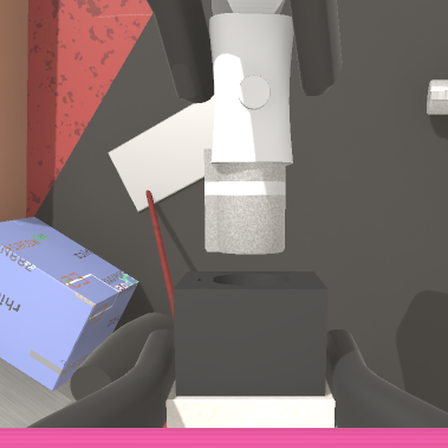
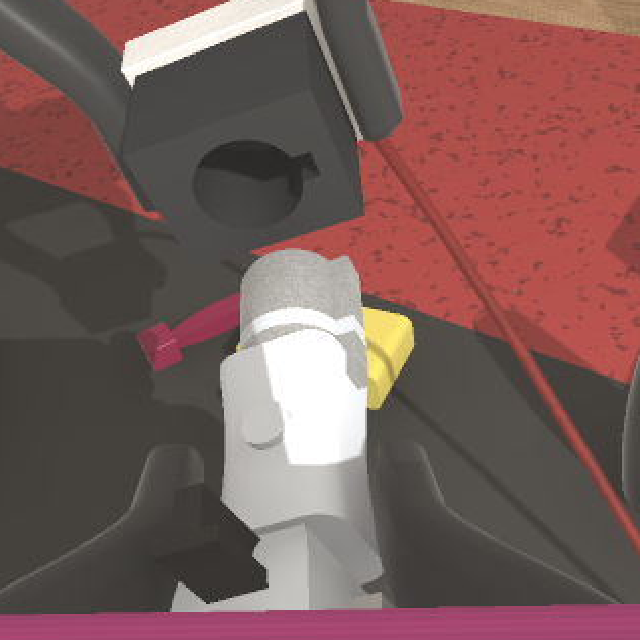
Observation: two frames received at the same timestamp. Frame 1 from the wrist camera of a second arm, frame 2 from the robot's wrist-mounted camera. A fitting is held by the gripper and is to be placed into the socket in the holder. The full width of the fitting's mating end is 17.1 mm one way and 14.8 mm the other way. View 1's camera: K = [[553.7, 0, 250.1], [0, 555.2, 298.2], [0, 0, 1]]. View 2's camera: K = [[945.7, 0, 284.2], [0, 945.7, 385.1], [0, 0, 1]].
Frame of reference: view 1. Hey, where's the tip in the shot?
(250, 251)
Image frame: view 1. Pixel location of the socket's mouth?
(250, 279)
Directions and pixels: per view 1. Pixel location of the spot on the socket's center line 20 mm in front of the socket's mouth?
(250, 170)
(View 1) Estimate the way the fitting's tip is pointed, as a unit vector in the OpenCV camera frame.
[0.00, 0.98, 0.18]
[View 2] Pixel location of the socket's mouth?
(247, 187)
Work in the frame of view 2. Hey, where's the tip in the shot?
(291, 285)
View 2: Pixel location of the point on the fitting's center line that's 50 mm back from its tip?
(301, 600)
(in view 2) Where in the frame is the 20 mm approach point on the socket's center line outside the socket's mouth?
(245, 290)
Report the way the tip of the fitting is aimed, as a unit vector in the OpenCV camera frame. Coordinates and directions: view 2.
[-0.02, -0.77, 0.64]
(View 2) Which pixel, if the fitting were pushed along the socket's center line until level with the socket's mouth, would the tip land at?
(291, 268)
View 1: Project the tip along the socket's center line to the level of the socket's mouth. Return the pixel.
(250, 267)
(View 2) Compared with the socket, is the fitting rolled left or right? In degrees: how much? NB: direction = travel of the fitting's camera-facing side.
Left, 4°
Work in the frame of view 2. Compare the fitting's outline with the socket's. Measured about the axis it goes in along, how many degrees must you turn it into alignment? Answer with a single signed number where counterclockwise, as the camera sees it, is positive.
-4 degrees
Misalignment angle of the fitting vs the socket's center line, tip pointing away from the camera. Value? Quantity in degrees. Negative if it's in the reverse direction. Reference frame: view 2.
0
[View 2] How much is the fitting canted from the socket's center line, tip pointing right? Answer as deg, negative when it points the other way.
0
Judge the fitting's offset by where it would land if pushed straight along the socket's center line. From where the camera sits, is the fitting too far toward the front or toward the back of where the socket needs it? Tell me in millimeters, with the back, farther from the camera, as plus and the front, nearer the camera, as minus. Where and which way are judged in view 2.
+14.9 mm
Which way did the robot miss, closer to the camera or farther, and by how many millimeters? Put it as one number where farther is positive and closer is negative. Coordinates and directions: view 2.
+14.9 mm
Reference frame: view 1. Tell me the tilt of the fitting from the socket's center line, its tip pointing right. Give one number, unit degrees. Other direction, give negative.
0
